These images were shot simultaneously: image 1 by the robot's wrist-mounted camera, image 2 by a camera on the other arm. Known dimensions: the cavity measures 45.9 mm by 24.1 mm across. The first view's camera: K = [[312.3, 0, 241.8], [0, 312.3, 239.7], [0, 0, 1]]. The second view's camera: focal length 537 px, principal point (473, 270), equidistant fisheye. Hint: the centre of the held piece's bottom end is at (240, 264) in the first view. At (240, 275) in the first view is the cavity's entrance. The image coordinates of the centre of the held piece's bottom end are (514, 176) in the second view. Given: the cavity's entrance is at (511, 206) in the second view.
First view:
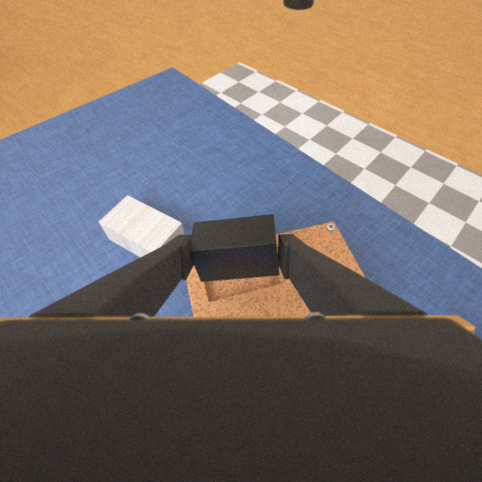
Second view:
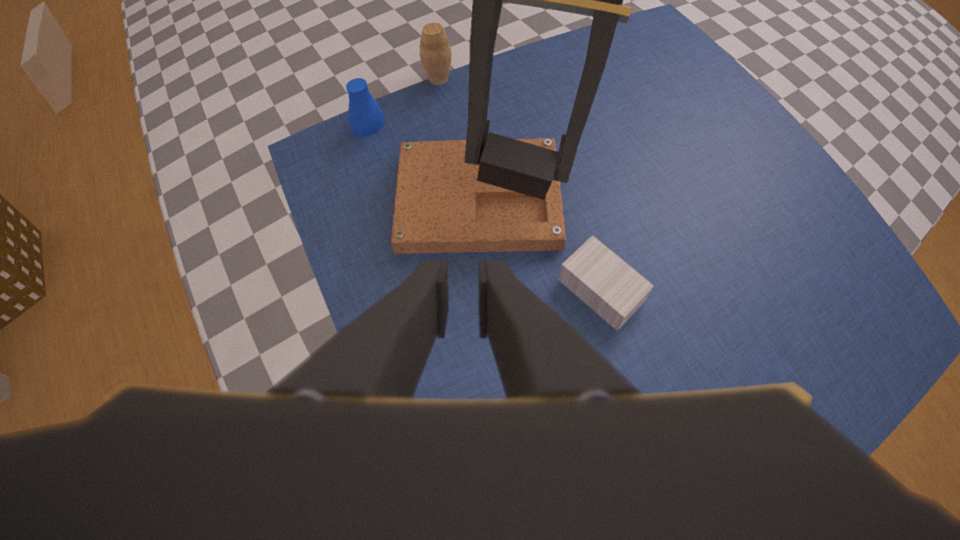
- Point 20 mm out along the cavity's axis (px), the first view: (240, 259)
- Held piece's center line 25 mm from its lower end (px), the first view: (232, 232)
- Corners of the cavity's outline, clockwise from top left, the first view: (200, 268), (268, 251), (281, 283), (208, 302)
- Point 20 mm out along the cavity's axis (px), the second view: (511, 188)
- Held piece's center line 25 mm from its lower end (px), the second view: (520, 156)
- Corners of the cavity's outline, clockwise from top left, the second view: (475, 192), (545, 191), (547, 221), (475, 223)
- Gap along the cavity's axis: 25 mm
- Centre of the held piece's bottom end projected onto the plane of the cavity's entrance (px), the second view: (513, 199)
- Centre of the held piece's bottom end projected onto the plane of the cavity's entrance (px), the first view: (240, 284)
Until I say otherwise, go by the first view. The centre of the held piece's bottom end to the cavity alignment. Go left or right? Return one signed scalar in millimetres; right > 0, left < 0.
0
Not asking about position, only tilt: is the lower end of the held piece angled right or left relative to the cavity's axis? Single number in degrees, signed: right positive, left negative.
9
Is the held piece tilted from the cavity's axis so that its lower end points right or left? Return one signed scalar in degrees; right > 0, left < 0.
9
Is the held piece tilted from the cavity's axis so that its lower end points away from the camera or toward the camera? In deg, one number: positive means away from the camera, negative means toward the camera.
-9
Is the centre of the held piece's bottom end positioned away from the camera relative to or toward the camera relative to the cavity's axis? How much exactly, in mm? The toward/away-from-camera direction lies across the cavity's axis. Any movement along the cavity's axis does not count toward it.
Toward, 6 mm
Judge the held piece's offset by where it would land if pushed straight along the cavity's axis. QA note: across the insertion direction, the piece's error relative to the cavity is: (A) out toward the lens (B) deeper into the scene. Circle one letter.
A
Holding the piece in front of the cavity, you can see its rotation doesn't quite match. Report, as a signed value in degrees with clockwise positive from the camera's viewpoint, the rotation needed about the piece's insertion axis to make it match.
-15 degrees
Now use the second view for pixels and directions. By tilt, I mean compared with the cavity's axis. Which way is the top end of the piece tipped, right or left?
It's tipped right.
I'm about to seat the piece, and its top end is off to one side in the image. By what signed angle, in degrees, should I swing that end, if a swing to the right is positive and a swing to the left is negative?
-7°
